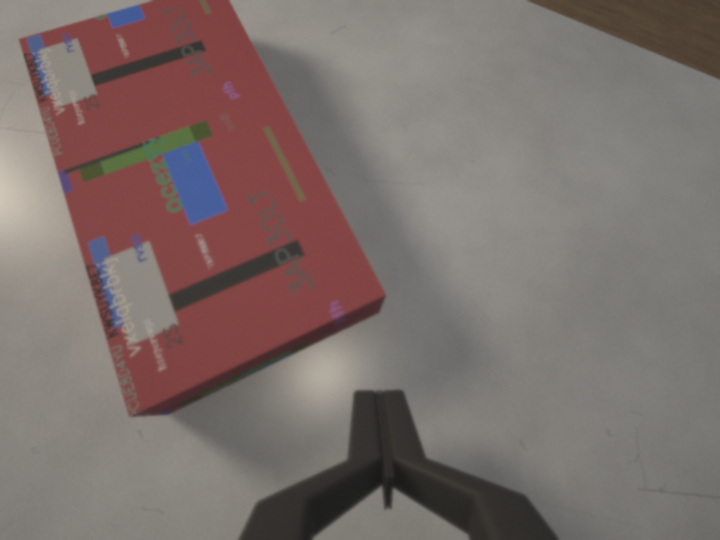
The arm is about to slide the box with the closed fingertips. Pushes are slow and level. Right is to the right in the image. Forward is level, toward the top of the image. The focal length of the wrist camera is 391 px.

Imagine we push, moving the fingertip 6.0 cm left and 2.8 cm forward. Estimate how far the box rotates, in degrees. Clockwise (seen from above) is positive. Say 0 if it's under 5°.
18
